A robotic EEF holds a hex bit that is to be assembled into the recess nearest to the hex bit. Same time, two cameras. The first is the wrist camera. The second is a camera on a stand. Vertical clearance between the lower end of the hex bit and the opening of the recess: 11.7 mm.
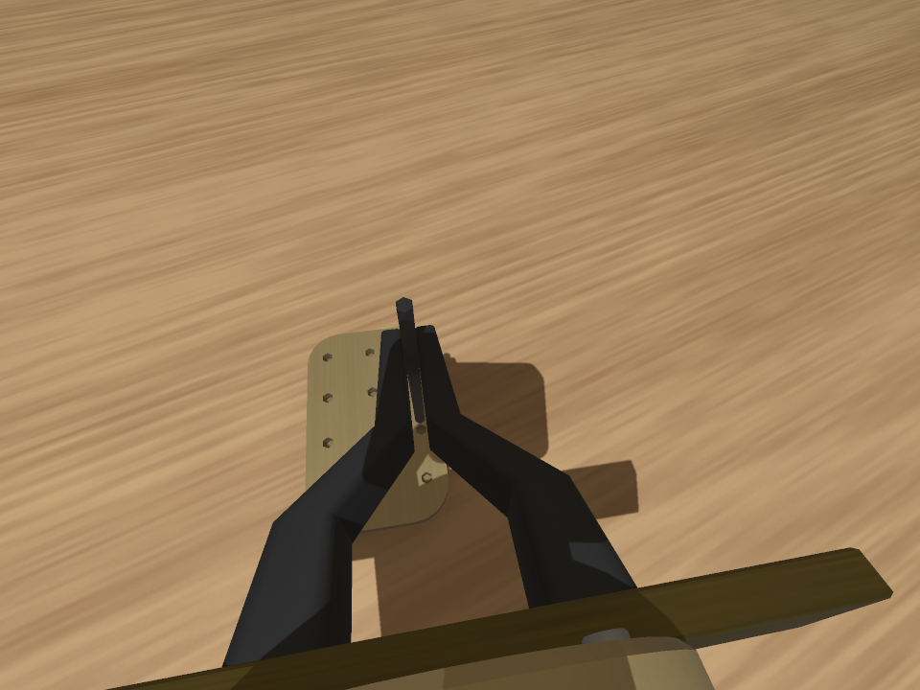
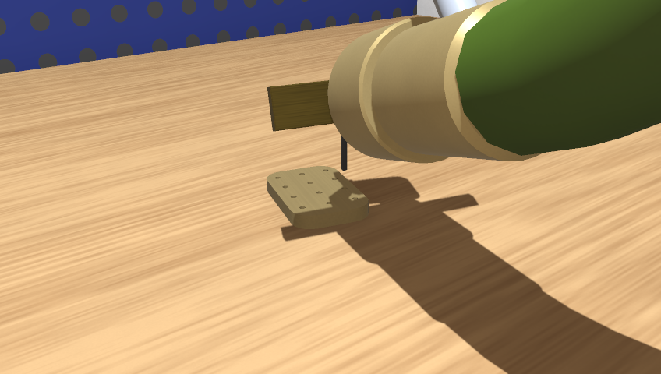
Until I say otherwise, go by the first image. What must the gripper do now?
It's lined up and straight, so push it straight in.
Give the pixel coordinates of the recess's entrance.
[421, 429]
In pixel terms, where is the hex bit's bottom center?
[419, 418]
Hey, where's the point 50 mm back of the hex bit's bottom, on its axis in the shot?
[409, 340]
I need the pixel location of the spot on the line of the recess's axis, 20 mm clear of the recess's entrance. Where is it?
[418, 409]
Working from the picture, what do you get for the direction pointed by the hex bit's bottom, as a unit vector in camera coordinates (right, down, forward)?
[-0.03, 0.47, 0.88]
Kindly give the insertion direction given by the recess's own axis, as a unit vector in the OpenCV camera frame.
[-0.03, 0.47, 0.88]
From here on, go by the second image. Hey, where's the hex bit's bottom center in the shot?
[344, 169]
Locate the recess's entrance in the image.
[344, 188]
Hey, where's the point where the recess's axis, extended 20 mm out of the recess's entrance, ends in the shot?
[344, 156]
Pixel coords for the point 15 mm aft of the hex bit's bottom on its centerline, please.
[344, 145]
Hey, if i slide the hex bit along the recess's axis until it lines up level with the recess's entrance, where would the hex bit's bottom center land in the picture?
[344, 188]
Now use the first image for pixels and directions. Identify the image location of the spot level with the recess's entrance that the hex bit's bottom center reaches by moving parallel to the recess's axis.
[421, 429]
